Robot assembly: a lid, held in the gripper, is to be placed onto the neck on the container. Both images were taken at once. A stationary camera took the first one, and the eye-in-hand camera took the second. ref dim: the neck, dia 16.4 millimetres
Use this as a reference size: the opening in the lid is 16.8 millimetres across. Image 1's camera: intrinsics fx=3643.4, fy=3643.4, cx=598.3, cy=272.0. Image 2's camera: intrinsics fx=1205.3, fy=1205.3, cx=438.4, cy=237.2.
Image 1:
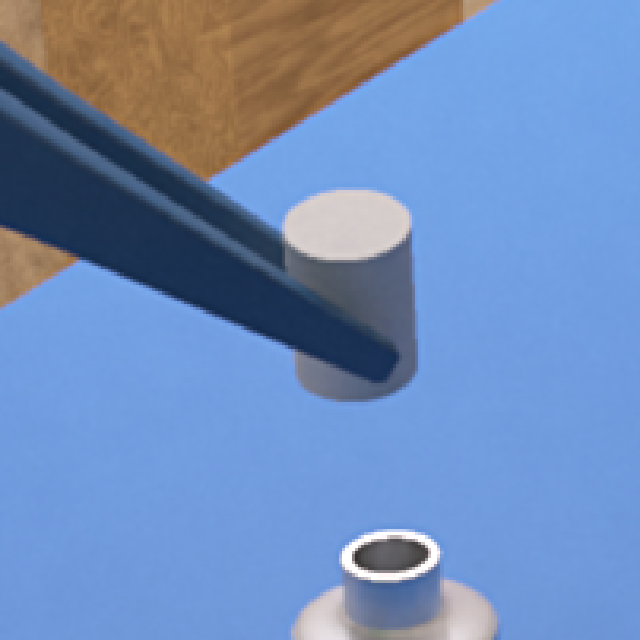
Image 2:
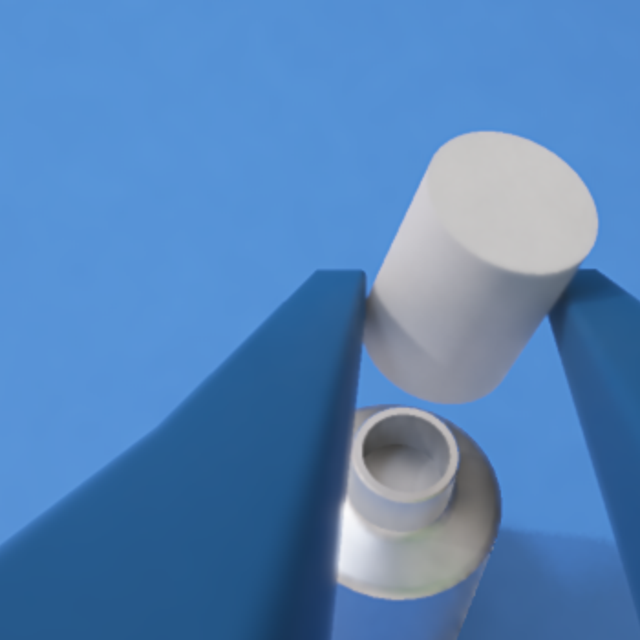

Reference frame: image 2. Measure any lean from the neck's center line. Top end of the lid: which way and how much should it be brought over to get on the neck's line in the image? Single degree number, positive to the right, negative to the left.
-10°
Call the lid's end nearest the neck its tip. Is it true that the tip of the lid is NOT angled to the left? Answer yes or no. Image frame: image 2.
no
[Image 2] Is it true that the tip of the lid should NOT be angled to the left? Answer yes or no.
yes
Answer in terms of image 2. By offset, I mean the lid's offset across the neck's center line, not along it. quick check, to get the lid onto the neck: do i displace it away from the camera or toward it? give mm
away from the camera, 3.5 mm
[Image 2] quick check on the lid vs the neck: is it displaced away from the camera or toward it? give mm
toward the camera, 3.5 mm
